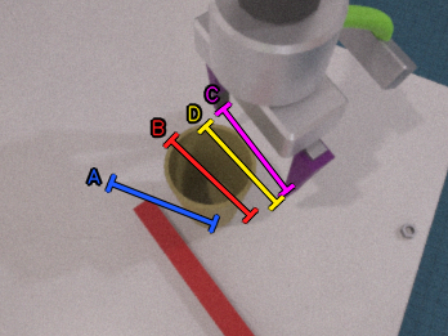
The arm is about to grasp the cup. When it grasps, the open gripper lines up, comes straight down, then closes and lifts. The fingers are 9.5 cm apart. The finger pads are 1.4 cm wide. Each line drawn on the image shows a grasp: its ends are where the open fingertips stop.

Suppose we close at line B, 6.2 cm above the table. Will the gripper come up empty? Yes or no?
No
